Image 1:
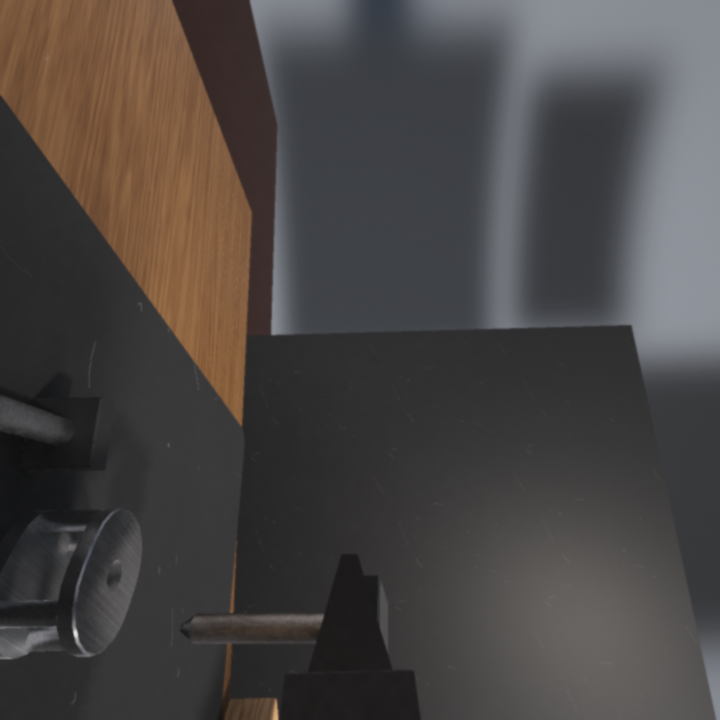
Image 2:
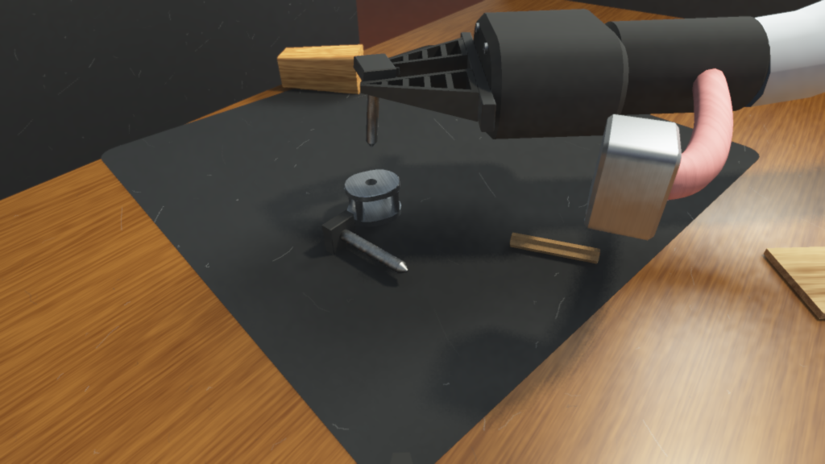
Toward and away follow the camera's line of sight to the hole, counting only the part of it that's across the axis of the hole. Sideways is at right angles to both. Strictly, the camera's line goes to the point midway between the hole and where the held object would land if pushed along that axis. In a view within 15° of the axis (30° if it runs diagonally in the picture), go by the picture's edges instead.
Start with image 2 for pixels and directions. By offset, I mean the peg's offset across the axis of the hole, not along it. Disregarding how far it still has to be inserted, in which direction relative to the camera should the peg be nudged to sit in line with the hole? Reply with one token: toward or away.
toward

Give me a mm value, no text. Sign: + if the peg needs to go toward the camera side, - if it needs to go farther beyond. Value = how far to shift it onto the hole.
18

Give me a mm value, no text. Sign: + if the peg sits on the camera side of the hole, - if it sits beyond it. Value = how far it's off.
-18

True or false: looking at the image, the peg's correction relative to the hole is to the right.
False

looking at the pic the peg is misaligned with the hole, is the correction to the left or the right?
to the left

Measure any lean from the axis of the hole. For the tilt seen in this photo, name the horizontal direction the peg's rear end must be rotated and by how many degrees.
Left, 6°

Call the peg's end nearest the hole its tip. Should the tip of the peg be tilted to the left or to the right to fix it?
The tip should be tilted to the right.

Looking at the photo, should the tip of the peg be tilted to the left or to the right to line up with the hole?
To the right.

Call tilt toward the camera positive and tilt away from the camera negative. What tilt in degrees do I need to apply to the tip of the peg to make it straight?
+6°
